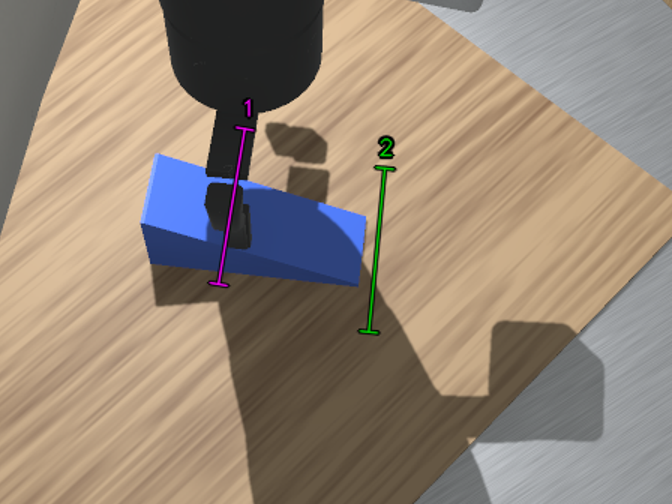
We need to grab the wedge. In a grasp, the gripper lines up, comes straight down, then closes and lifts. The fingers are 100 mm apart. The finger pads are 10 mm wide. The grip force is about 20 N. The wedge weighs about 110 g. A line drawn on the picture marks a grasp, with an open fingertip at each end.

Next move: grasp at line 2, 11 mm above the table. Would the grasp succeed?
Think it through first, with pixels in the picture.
Open fingertips: [368, 332] and [384, 168]
Way in: clear.
Between the pads: nothing. They close 23 mm to the side of it.
Answer: No
